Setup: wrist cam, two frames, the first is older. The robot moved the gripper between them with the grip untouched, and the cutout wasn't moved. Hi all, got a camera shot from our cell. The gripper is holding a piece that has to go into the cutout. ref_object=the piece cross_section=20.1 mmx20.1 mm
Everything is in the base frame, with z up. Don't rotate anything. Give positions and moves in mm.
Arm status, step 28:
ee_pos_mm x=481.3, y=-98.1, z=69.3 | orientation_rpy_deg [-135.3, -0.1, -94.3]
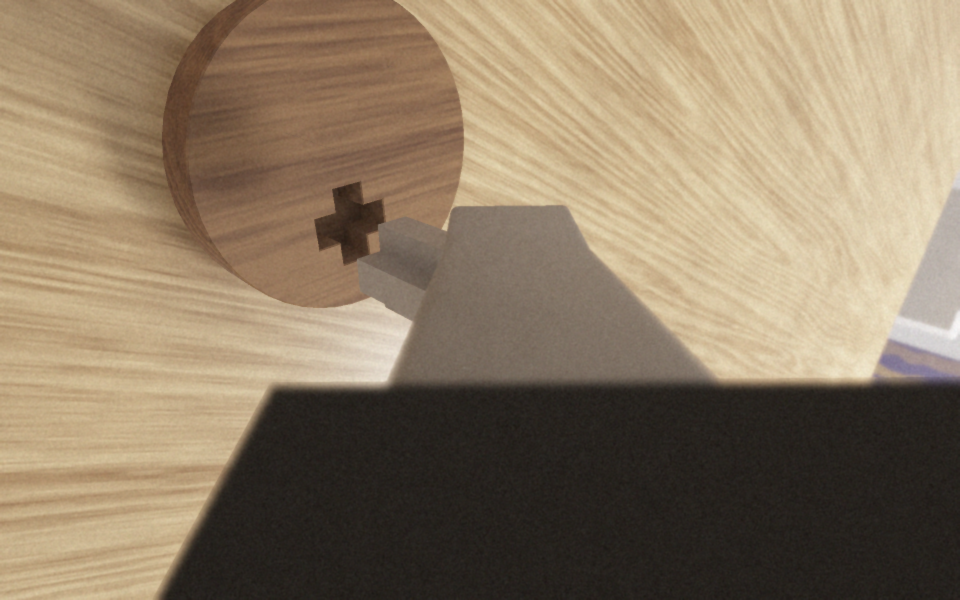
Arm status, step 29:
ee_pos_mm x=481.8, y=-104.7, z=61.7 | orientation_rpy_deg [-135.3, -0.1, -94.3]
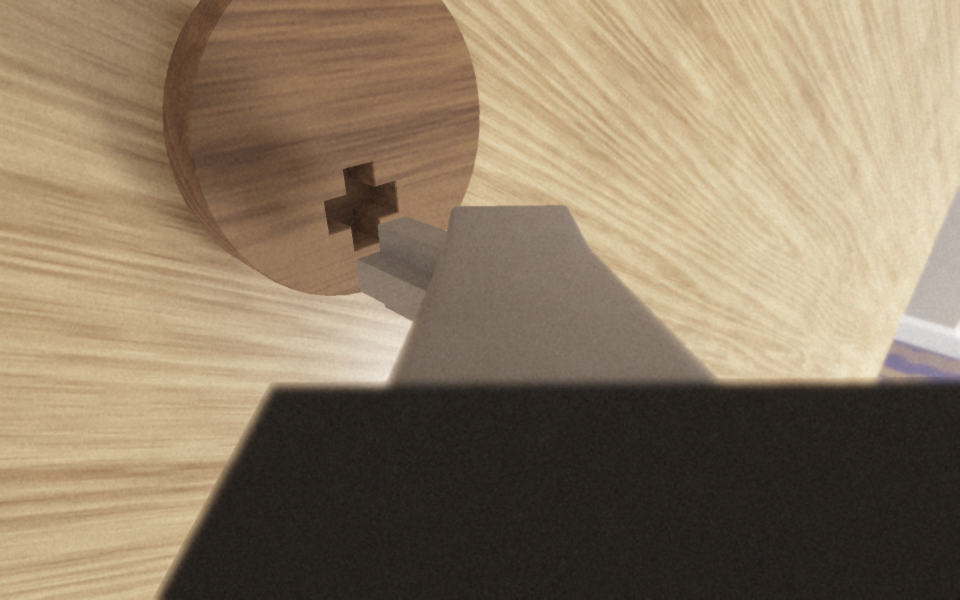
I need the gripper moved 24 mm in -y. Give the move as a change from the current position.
x=0.0, y=-24.0, z=0.0
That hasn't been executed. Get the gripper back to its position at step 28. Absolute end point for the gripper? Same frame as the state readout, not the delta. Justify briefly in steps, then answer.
Now at x=481.8, y=-104.7, z=61.7
Move by x=-0.5, y=6.6, z=7.6
x: 481.8 - 0.5 = 481.3
y: -104.7 + 6.6 = -98.1
z: 61.7 + 7.6 = 69.3
Answer: x=481.3, y=-98.1, z=69.3
